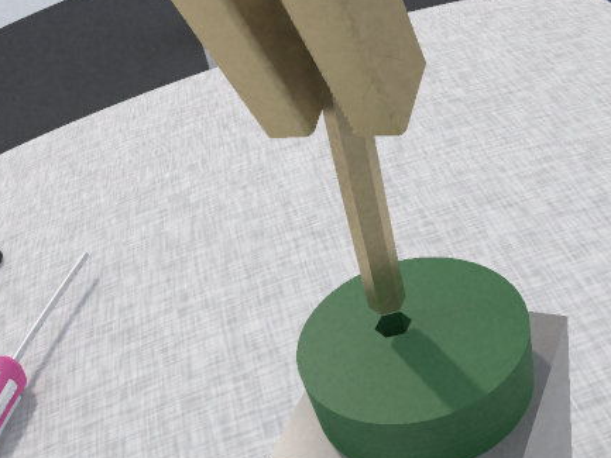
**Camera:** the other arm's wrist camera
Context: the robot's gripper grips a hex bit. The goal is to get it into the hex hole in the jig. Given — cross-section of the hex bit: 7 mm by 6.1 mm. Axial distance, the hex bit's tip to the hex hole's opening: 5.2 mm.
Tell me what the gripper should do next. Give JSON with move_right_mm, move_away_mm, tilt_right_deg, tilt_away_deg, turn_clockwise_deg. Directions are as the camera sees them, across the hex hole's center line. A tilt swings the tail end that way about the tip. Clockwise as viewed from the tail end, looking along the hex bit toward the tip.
{"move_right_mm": 0.0, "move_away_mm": -0.1, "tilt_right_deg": -1, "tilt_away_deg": 1, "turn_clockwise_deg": 3}

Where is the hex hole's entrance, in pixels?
[393, 324]

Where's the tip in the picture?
[387, 303]

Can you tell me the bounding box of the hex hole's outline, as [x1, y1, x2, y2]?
[375, 311, 411, 337]

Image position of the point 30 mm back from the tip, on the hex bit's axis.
[357, 164]

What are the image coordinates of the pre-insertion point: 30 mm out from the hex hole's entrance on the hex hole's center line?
[360, 191]

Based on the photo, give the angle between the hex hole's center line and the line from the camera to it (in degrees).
48.2°

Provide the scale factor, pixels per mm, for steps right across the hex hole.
5.3

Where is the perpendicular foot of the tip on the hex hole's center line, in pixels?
[387, 303]

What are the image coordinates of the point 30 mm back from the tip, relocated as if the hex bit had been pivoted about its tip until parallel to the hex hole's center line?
[353, 164]

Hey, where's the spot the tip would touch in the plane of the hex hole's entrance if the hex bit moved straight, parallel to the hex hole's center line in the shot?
[392, 324]
